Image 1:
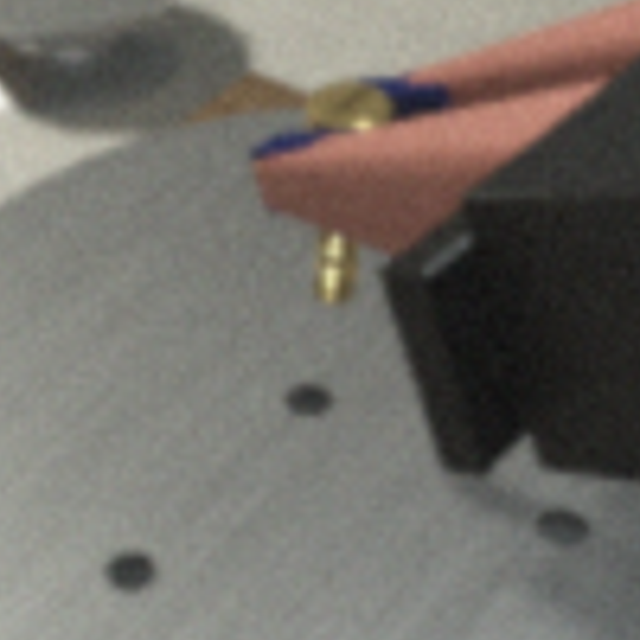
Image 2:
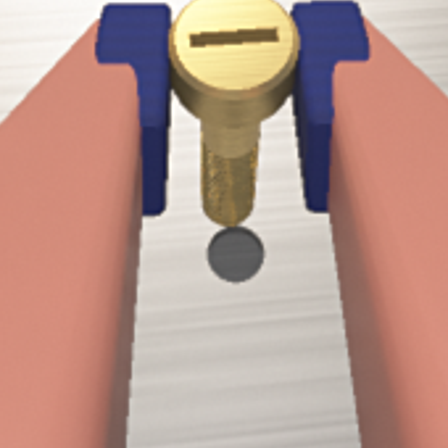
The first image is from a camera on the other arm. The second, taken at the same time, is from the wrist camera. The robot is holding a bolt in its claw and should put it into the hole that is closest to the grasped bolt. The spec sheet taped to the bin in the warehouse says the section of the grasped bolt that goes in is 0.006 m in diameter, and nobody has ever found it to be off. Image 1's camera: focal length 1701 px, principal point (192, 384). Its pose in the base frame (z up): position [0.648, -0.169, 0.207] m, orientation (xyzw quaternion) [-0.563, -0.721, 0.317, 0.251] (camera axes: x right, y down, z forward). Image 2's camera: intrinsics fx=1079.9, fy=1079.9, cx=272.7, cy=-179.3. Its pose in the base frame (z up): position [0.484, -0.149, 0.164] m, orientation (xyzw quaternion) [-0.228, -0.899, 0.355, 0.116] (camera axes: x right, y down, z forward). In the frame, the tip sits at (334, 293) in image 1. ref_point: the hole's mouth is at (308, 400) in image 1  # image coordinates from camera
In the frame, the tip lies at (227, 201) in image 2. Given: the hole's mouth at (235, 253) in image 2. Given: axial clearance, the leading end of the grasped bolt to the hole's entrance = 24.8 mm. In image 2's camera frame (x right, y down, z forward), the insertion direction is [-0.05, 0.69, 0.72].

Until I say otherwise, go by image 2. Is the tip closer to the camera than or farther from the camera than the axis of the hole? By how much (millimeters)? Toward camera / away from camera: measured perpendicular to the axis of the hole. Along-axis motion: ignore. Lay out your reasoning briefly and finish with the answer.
Image 2: tip at (227, 201), hole at (235, 253)
Image 1: tip at (334, 293), hole at (308, 400)
Let g be the gap along the axis, d the offset away from image 2's camera, and s the offset to the right in image 2
s ≈ -1.2 mm
In image 2 it looks 5.2 mm out along the axis: 0.38 g + 0.93 d + 0.01 s = 5.2
In image 1 it looks 15.7 mm out along the axis: 0.73 g + 0.43 d + 0.53 s = 15.7
Solving: g = 25.1 mm, d = -4.7 mm
Answer: 4.7 mm closer
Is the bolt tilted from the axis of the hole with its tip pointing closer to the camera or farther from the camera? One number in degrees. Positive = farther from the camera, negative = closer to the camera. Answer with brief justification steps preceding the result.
If it were straight, the bolt would be seen about 24° from end-on
It's seen about 24° from end-on
Its upper end leans 24 - 24 = 0°
Answer: 0
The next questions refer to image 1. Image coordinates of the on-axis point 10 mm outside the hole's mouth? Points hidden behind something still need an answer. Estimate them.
(312, 352)
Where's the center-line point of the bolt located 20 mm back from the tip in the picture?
(343, 180)
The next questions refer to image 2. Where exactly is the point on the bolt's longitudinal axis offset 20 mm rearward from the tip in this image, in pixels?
(231, 109)
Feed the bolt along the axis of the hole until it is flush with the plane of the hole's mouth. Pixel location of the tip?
(224, 288)
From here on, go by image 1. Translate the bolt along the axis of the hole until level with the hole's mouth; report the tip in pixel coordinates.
(325, 417)
